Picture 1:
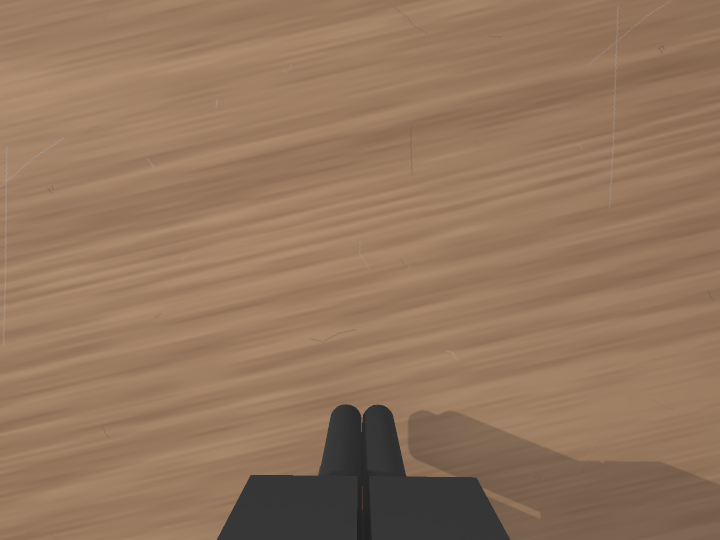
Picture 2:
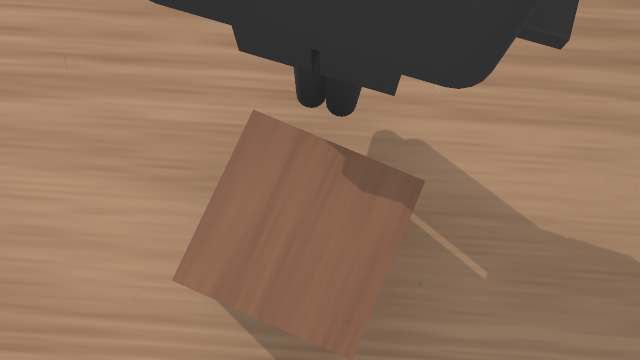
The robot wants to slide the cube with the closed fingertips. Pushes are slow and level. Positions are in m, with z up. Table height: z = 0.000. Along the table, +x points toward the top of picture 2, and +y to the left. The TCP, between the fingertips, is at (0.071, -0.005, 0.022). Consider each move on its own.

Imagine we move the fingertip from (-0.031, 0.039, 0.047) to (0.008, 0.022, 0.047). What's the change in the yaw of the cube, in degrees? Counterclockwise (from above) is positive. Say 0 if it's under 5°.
-13

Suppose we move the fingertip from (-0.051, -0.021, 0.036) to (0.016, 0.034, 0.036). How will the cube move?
It slides, and turns clockwise by about 20° (seen from above).

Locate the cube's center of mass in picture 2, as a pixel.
(303, 241)

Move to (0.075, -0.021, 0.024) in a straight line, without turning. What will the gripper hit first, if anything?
Nothing

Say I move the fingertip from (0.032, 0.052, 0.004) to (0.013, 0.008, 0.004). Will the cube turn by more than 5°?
Yes.

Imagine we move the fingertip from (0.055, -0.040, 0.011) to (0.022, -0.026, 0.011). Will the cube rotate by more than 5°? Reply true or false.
true

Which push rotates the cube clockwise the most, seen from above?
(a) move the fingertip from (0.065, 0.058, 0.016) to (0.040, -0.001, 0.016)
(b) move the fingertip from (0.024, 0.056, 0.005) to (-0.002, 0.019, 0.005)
(a)

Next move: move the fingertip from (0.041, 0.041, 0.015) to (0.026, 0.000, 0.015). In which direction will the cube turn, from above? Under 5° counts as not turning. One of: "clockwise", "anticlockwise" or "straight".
clockwise

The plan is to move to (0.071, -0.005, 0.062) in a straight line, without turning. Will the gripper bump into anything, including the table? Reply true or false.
false
